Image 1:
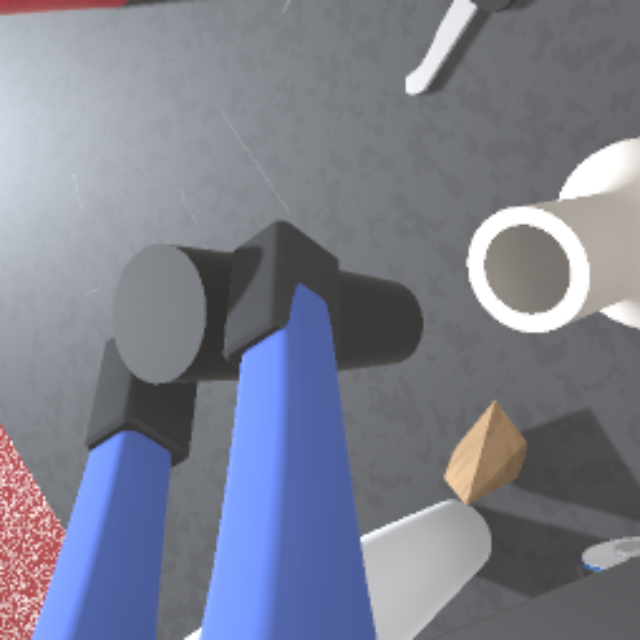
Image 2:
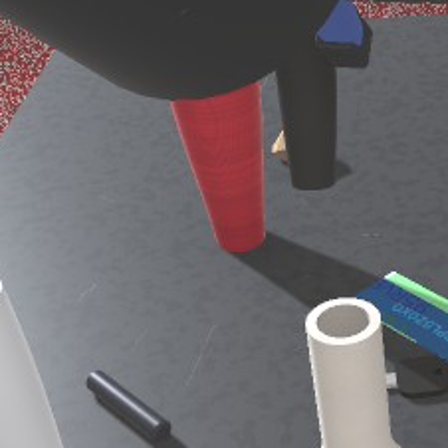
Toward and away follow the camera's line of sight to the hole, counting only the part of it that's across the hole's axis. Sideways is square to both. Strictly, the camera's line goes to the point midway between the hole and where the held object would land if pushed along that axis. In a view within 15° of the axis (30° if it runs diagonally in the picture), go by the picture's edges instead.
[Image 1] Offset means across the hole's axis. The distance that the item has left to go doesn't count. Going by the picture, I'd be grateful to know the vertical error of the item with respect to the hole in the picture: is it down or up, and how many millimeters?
Down, 1.7 mm
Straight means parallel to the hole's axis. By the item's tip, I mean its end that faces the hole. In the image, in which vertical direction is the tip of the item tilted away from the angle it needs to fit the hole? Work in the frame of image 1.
Down
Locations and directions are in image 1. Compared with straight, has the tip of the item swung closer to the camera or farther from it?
closer
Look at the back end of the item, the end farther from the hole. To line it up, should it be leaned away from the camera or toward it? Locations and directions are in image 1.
Toward it
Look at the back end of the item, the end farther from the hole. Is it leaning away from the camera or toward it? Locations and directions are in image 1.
Away
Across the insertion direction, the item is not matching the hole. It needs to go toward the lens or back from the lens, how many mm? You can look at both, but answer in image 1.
Toward the lens, 3.1 mm.
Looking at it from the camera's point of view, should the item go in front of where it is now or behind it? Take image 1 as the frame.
front
